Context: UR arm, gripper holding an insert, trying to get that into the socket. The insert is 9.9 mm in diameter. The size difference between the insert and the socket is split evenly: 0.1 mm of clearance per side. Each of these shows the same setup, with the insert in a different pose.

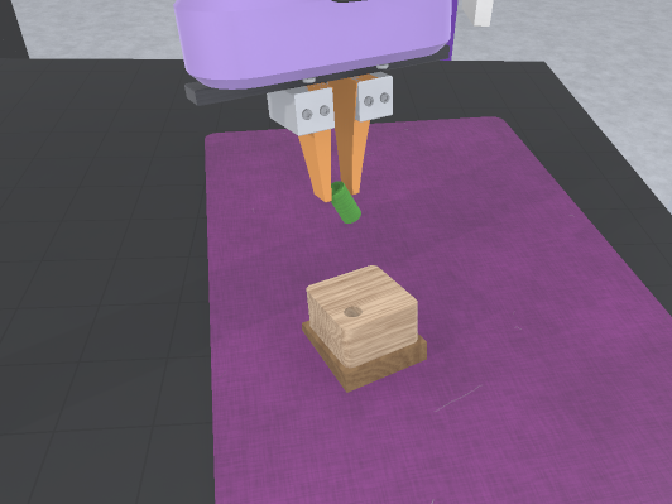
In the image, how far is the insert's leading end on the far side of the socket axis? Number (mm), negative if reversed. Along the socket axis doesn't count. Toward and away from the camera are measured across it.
-0.6

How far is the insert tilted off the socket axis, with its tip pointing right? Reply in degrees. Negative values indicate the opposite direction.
22.9

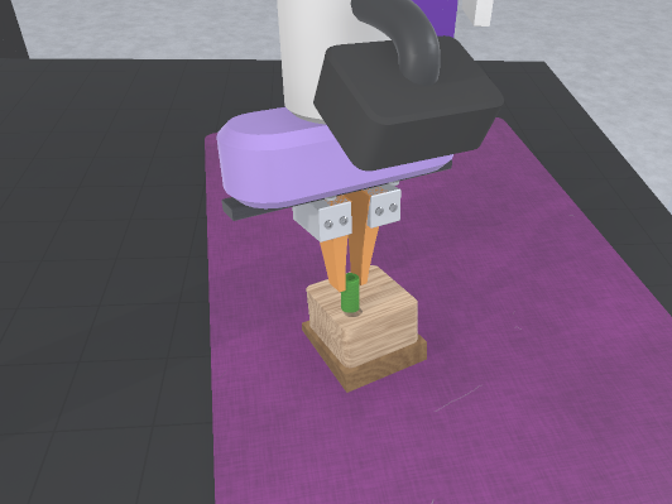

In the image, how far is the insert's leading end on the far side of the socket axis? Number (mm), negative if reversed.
1.0

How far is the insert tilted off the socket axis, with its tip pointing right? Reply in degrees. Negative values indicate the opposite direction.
-2.0

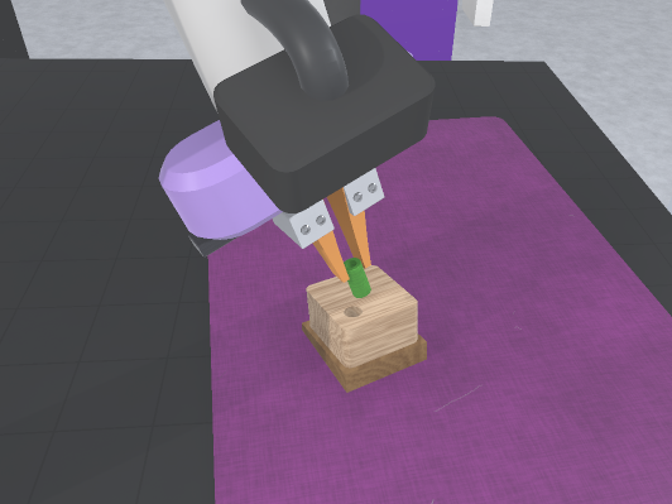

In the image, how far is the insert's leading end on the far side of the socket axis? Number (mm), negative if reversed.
-8.4

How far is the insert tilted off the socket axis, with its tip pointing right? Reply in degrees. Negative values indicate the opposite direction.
14.0

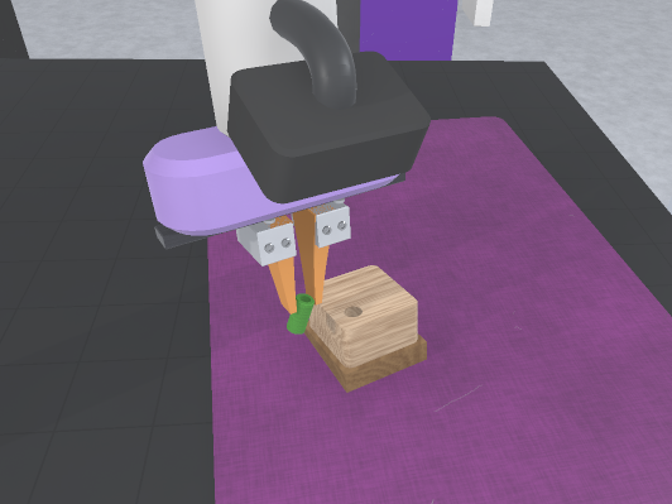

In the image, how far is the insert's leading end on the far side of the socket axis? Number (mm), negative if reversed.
-12.5

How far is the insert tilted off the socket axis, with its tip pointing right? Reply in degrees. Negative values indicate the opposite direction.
-20.0
